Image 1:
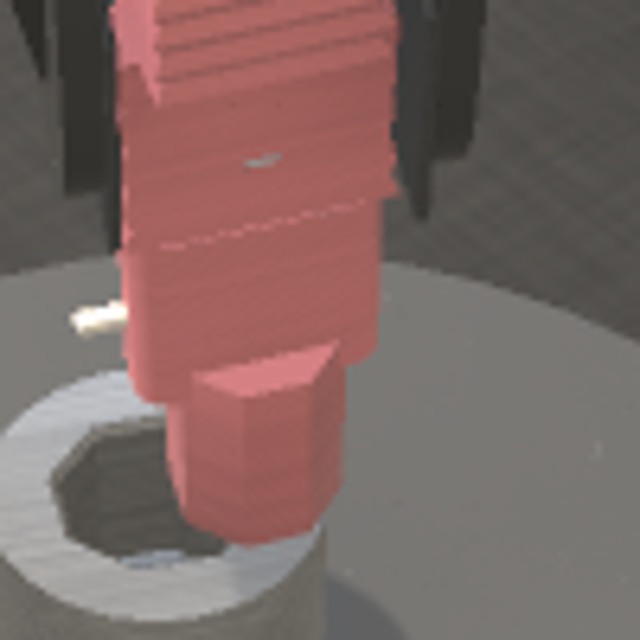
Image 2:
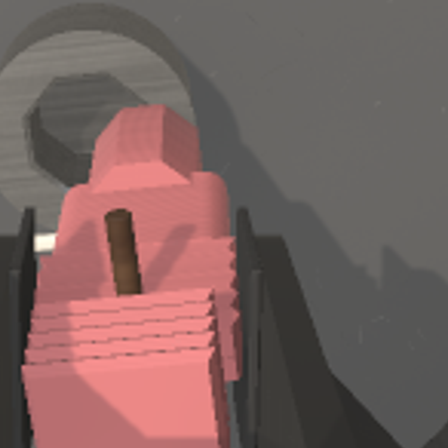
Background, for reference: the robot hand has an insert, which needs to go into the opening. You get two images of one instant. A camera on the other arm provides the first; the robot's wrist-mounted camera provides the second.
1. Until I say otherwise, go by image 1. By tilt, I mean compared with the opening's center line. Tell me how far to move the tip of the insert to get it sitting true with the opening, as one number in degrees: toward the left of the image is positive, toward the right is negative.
2°
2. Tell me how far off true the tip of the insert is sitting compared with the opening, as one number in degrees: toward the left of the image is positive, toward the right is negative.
-2°
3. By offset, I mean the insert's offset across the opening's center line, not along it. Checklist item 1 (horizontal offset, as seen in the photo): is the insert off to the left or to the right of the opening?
Right
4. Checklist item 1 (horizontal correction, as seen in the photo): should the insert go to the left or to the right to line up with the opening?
Left
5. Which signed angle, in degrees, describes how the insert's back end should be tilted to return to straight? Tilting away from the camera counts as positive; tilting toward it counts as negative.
+5°
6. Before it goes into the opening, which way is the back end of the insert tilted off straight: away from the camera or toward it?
The back end is tilted 5° toward the camera.
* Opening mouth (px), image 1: (155, 489)
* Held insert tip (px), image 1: (255, 482)
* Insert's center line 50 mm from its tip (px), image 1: (246, 24)
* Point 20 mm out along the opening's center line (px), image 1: (153, 309)
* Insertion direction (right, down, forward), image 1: [-0.03, 0.66, 0.75]
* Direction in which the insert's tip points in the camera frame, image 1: [0.00, 0.59, 0.80]
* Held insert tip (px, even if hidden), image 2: (149, 151)
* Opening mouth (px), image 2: (88, 135)
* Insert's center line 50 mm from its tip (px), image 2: (134, 355)
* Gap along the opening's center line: 1.4 mm
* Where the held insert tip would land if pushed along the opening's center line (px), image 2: (149, 147)
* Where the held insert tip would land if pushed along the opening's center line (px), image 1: (255, 494)
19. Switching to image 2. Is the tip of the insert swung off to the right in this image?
Yes.
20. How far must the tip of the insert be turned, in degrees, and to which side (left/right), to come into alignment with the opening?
2 degrees, left
